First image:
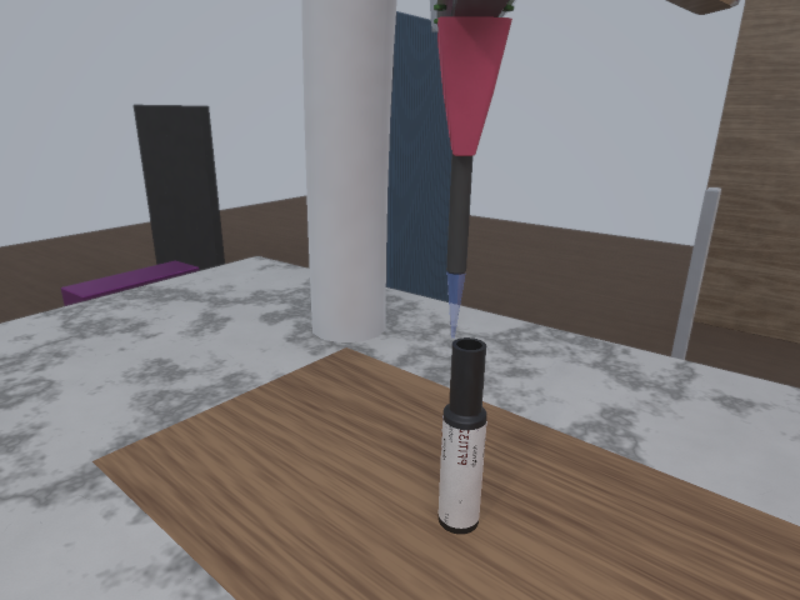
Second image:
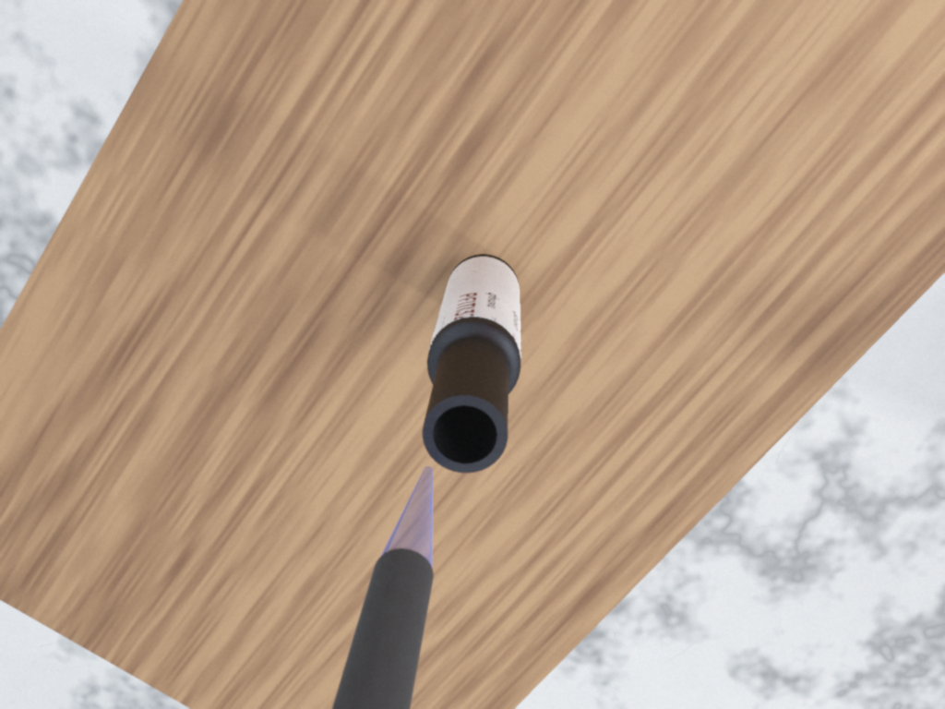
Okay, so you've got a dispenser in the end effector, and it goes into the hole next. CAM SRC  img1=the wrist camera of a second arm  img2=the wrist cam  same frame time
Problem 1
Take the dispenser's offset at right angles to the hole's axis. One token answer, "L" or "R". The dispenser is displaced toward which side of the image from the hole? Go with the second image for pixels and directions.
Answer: L
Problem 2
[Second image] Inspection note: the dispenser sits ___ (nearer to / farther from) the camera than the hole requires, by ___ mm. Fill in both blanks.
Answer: Farther from, 9 mm
